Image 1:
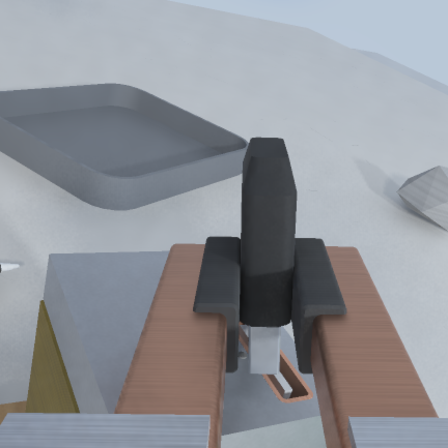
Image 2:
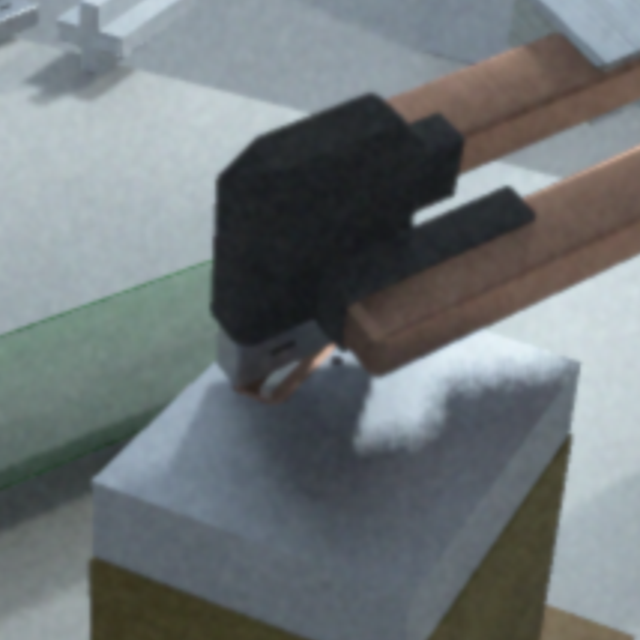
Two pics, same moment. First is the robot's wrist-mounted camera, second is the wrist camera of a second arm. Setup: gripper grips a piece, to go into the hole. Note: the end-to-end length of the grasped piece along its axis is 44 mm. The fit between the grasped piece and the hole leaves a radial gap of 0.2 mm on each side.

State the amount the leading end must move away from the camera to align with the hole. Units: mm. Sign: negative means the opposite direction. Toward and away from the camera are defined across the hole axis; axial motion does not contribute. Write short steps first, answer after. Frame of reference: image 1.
Image 1: leading end at (262, 340), hole at (265, 352)
Image 2: leading end at (304, 340), hole at (300, 348)
Let g be the gap along the axis, d the offset away from image 1's camera, and s the offset to the right in image 1
s ≈ -1.6 mm
In image 1 it looks 2.3 mm out along the axis: 0.8 g + 0.59 d = 2.3
In image 2 it looks 0.4 mm across the axis (right is positive): -0.91 d - 0.41 s = 0.4
Solving: g = 2.7 mm, d = 0.3 mm
Answer: -0.3
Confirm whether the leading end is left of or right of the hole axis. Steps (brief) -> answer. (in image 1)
Leading end at (262, 340), hole at (265, 352)
Gap along the axis ≈ 2.7 mm
Pushed straight in, it lands at (259, 349)
Its miss has a component of 7.0 px left
Scale that way ≈ 4.44 px/mm
Offset = 7.0 / 4.44 = 1.6 mm
Answer: left
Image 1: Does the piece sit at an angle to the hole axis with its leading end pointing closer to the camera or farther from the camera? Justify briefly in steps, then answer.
If it were straight, the piece would be seen about 55° from end-on
It's seen about 61° from end-on
Its tail end leans 61 - 55 = 6° farther from the camera, so its leading end points closer to the camera
Answer: closer
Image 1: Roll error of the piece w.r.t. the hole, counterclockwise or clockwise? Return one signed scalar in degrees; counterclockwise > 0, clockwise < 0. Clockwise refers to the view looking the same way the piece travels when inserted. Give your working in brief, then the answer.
Across its leading end, its midline runs from (248, 340) to (276, 340)
Matched to the hole, that would run from (249, 343) to (274, 337)
So it's rolled about 28° clockwise
Answer: -28
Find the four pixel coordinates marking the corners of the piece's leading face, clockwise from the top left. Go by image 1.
(248, 312), (273, 312), (279, 375), (248, 374)
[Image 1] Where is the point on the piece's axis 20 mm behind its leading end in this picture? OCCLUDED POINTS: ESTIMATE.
(264, 257)
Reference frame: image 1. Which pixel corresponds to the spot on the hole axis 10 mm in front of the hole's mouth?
(277, 317)
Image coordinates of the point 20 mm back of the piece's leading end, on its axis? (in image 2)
(313, 251)
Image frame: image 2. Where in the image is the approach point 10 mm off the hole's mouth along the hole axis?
(304, 294)
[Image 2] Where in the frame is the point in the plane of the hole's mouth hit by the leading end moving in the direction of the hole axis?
(303, 354)
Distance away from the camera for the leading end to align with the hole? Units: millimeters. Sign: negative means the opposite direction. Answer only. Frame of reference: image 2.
1.5
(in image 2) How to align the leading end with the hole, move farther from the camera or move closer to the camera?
farther
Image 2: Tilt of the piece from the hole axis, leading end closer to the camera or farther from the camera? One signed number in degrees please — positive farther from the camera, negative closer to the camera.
16
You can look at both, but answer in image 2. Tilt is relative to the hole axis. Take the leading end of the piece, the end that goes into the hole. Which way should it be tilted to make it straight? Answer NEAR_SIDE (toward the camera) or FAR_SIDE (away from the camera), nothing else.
NEAR_SIDE
